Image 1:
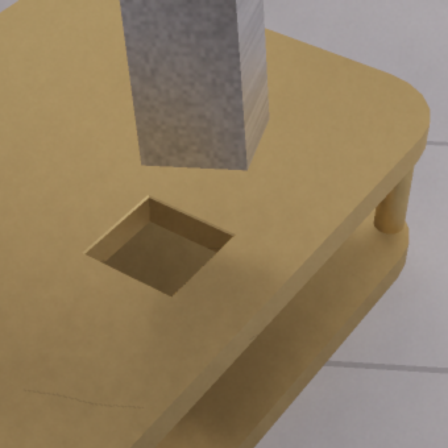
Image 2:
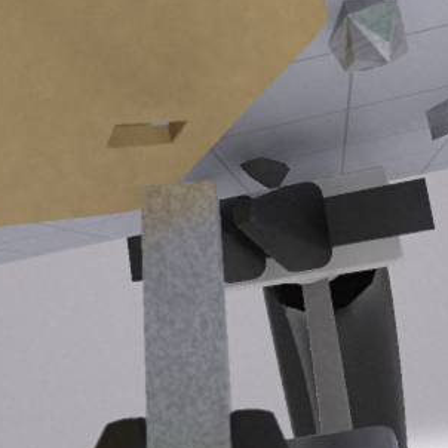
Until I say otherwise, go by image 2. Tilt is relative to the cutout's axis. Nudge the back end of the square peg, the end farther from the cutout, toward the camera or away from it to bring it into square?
Away from it

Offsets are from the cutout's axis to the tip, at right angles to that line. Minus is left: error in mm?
4.8 mm

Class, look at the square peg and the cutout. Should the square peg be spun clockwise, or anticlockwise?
clockwise

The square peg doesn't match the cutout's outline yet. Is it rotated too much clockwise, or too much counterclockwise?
It's rotated too much counterclockwise.

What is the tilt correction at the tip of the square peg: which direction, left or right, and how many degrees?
Left, 7°

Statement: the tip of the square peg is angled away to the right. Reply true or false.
true

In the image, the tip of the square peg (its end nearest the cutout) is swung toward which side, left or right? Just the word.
right

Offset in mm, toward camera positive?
4.9 mm

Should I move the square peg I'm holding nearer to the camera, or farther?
I should move it farther.
